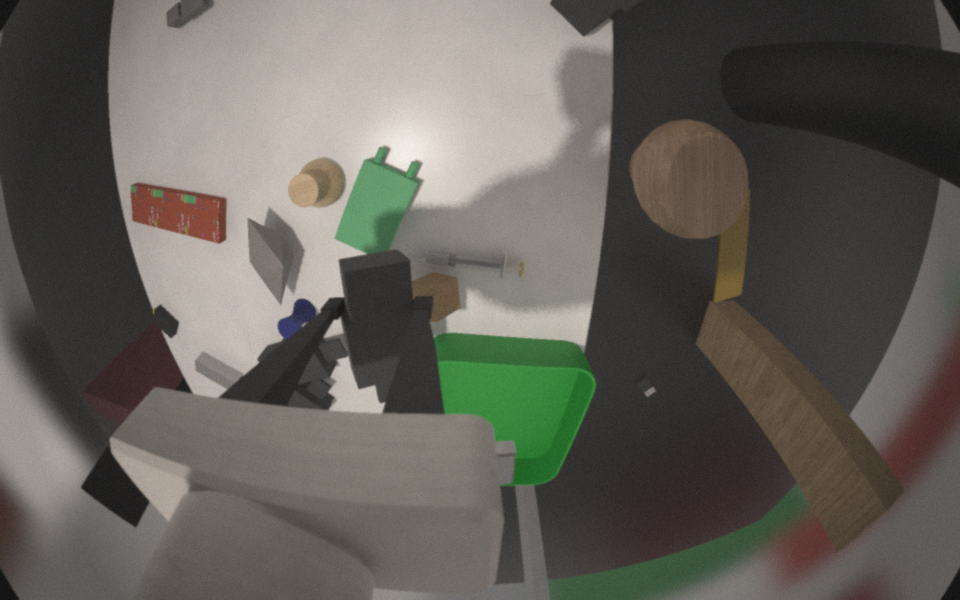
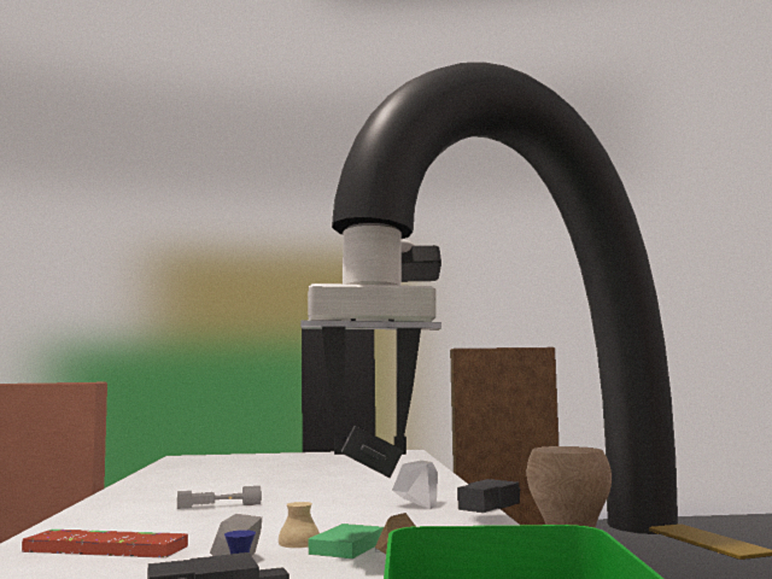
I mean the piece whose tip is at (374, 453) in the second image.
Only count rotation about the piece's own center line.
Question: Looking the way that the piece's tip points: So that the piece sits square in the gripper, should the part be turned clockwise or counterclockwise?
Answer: Clockwise
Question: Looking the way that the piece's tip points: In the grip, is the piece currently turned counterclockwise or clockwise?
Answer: Counterclockwise
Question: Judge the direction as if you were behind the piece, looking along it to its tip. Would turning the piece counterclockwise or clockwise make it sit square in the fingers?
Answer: Clockwise
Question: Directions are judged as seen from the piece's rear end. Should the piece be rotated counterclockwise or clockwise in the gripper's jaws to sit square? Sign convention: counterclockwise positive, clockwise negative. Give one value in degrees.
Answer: -27
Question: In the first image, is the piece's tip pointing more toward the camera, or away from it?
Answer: Away
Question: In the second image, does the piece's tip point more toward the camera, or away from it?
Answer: Toward
